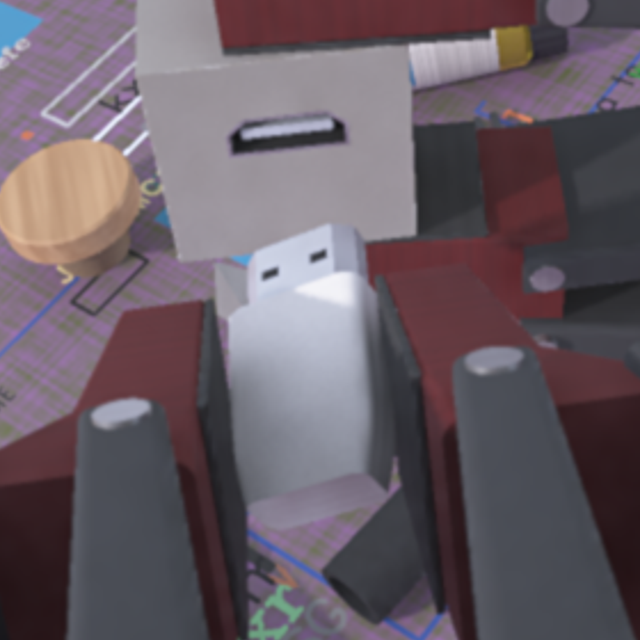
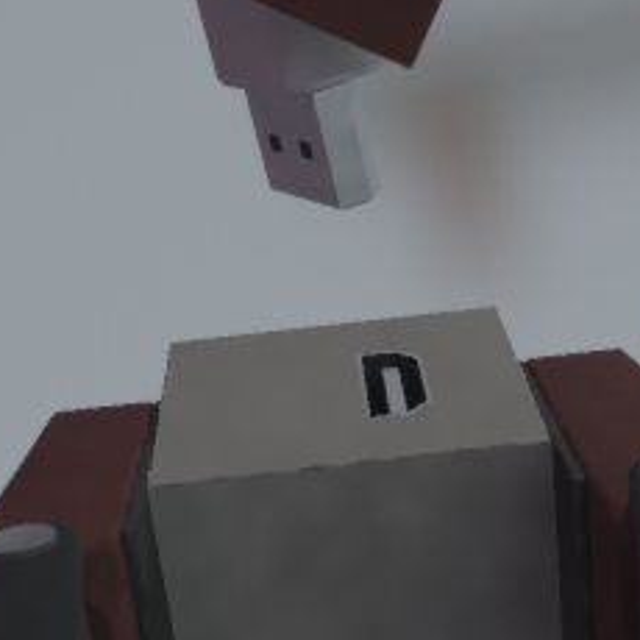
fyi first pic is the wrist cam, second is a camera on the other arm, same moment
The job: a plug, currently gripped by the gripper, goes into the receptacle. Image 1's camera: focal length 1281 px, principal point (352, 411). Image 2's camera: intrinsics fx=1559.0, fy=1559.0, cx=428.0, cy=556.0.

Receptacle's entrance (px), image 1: (287, 133)
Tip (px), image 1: (301, 246)
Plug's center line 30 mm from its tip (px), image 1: (315, 471)
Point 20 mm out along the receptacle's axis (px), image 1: (298, 246)
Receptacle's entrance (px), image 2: (393, 382)
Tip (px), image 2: (329, 192)
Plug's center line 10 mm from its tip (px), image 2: (298, 63)
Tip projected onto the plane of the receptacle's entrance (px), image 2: (352, 388)
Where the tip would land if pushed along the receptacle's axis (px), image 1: (292, 155)
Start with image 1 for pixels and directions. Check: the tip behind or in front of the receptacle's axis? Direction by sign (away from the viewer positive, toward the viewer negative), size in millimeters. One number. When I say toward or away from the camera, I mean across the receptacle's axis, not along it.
3
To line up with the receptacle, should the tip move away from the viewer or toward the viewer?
Toward
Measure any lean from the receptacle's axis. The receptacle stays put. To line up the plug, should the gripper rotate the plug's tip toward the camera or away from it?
Rotate the tip 7° away from the camera.
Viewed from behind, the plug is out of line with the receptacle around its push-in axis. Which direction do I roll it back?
Clockwise
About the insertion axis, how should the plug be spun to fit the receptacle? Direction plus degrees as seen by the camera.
CW 23°
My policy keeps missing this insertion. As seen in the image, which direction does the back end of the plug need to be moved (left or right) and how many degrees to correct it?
Right, 2 degrees
